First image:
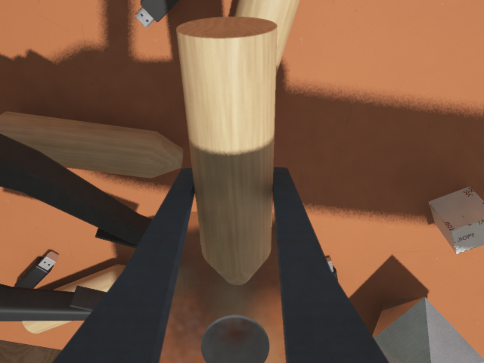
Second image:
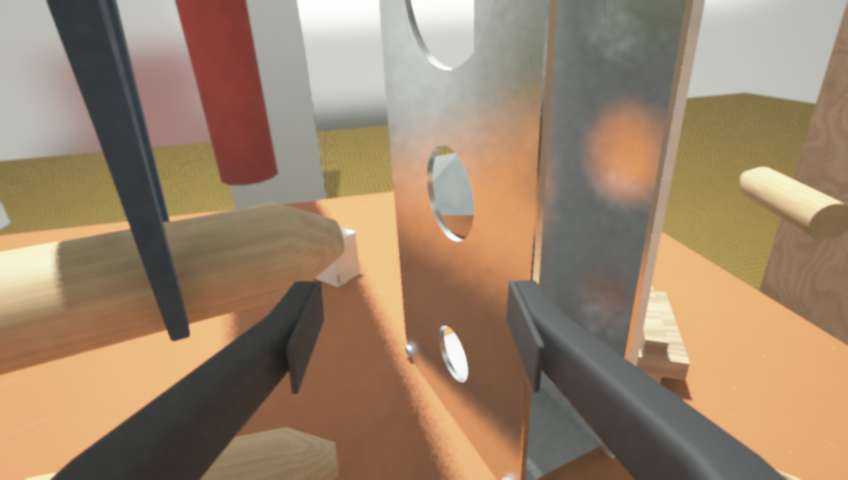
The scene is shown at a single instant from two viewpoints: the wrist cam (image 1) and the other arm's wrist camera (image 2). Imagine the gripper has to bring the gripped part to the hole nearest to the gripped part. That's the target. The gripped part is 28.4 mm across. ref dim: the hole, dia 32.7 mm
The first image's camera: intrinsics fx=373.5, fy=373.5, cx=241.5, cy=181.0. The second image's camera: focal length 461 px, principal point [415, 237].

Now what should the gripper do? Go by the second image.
Tilt the gripped part's rear end 3° to the far side, pivoting on its leading end. Move the gripped part 0.006 m toward the top of the picture and 0.003 m to the near side. Then push it straight in.
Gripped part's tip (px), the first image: [237, 274]
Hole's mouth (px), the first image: [235, 343]
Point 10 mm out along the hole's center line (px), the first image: [235, 330]
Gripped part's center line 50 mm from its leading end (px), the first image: [233, 178]
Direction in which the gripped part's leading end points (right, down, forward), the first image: [0.02, 0.83, 0.56]
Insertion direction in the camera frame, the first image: [-0.02, 0.85, 0.53]
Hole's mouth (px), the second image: [448, 194]
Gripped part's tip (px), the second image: [337, 237]
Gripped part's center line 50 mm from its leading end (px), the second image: [159, 277]
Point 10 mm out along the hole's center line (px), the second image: [421, 200]
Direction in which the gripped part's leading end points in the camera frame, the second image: [0.88, -0.22, 0.42]
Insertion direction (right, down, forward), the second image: [0.90, -0.23, 0.36]
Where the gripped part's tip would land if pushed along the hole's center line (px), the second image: [448, 211]
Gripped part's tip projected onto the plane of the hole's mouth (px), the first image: [236, 332]
